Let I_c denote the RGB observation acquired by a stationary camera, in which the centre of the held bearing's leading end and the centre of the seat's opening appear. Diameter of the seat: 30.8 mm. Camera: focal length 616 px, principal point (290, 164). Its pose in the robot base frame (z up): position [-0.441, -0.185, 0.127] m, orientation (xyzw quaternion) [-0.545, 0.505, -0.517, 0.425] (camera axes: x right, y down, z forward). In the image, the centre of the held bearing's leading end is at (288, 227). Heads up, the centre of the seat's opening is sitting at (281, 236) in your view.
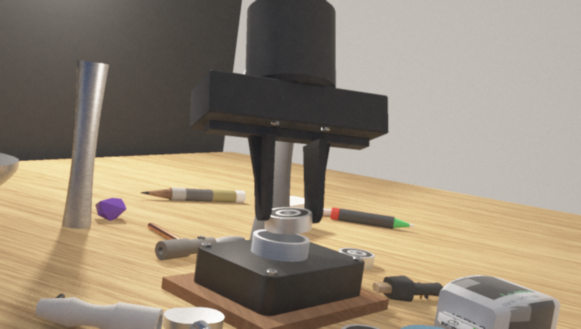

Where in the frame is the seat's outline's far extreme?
(282, 231)
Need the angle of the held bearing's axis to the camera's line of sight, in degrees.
75
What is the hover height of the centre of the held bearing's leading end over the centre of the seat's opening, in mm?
5.4
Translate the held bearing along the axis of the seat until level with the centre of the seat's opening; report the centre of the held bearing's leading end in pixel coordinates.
(287, 236)
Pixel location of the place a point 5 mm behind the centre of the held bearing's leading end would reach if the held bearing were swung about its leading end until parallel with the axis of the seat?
(289, 220)
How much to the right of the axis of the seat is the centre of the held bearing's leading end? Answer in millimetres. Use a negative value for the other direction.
+3.5
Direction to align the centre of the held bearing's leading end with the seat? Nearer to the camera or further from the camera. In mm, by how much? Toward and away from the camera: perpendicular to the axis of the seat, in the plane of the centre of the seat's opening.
Can't tell exactly from this view: somewhere between 9.0 mm nearer and 4.0 mm further. A closer look or another angle would help.
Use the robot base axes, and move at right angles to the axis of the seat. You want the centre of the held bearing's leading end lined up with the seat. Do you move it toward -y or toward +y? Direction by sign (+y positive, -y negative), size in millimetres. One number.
+3.7
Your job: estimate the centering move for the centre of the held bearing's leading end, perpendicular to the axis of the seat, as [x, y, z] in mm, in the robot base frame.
[-3.5, 3.7, 0.0]
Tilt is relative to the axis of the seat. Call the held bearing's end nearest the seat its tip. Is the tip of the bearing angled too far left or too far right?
Too far right
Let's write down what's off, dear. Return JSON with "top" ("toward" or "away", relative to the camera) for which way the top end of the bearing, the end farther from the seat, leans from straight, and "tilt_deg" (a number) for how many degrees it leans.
{"top": "toward", "tilt_deg": 4}
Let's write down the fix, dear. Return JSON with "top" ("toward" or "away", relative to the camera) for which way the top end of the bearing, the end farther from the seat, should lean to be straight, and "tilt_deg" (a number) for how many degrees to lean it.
{"top": "away", "tilt_deg": 4}
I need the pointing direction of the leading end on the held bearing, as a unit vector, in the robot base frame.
[0.05, -0.14, -0.99]
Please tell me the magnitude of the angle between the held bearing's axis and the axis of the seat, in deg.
9
